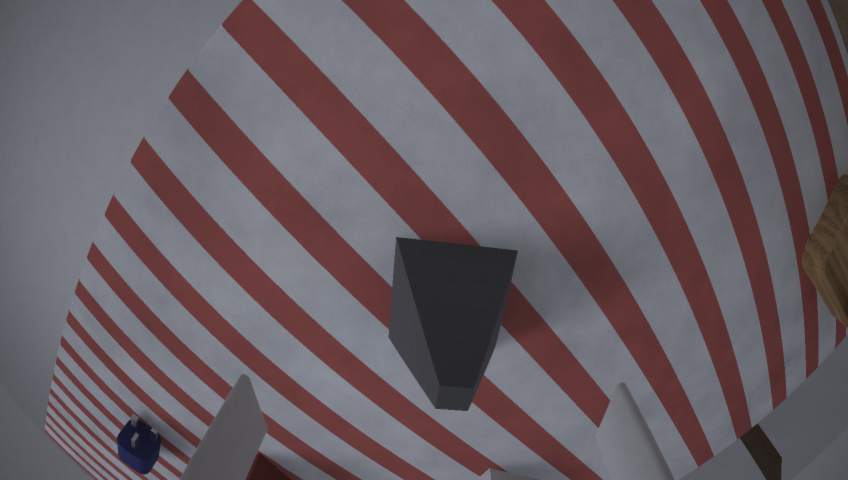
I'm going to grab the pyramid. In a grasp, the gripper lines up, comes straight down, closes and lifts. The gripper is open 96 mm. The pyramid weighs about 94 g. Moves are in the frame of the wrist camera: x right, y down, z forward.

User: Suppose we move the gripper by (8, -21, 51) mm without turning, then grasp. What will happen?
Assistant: It's held firmly, and lifts cleanly.

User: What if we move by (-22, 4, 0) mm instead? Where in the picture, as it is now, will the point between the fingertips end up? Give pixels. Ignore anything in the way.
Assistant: (347, 431)
